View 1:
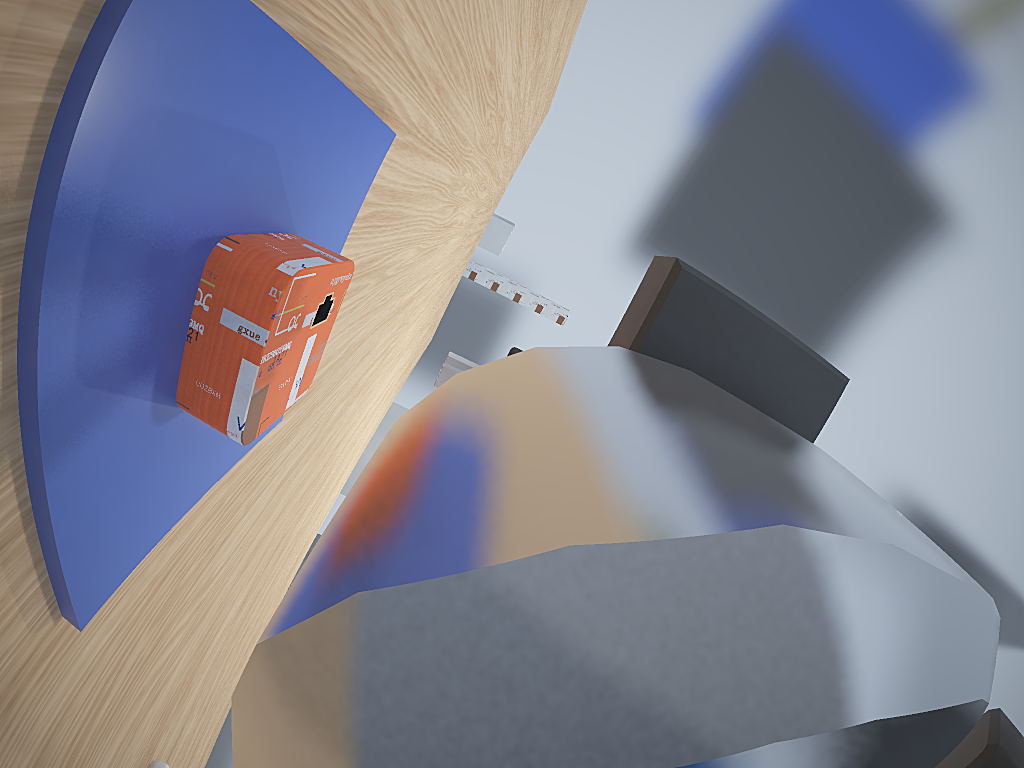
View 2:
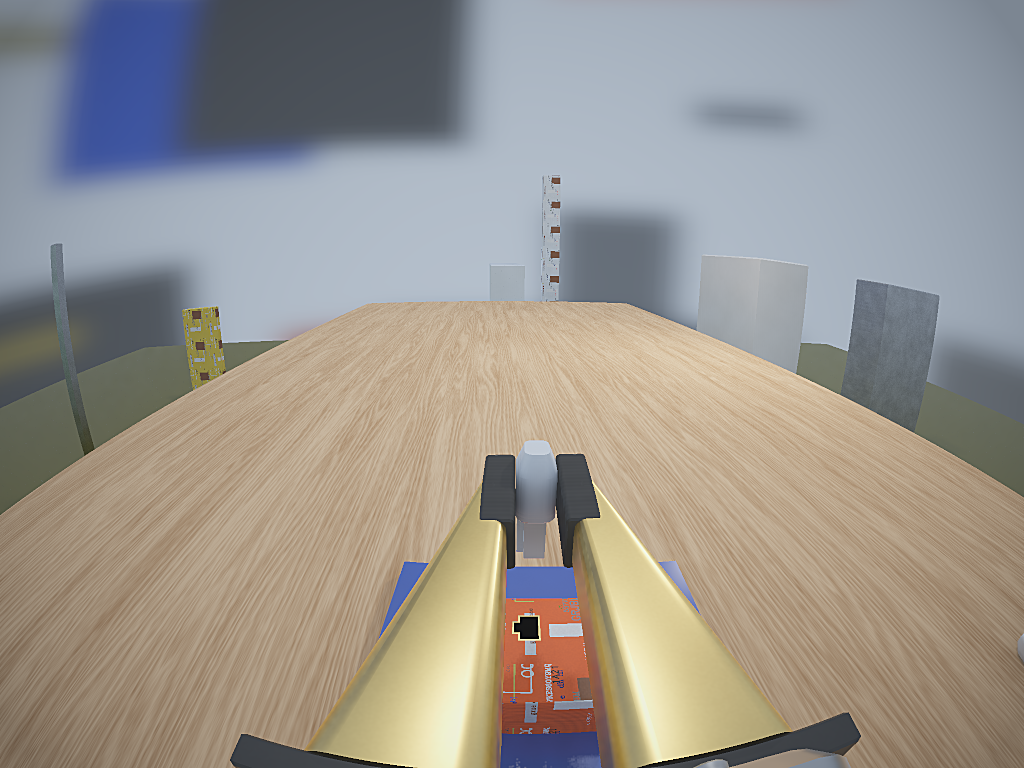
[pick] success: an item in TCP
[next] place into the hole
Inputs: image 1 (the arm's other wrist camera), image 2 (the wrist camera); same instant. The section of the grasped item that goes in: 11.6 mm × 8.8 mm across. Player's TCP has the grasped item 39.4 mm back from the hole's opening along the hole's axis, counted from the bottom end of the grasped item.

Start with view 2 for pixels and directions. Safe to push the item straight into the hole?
Yes. It's lined up and straight, so guide it straight in.
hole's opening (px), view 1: (322, 312)
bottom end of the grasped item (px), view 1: (440, 369)
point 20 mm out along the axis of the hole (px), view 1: (381, 340)
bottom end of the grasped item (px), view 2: (533, 547)
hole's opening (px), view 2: (529, 627)
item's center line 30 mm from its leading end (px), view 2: (536, 466)
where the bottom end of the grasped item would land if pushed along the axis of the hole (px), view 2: (529, 627)
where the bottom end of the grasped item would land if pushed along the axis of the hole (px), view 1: (322, 312)
